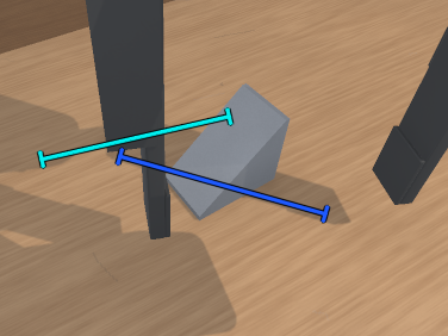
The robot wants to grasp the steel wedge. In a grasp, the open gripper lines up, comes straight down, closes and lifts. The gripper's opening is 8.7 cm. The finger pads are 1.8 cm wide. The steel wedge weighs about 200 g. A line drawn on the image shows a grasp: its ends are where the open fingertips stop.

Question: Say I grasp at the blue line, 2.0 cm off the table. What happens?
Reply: A finger catches its edge, and pushes it aside.
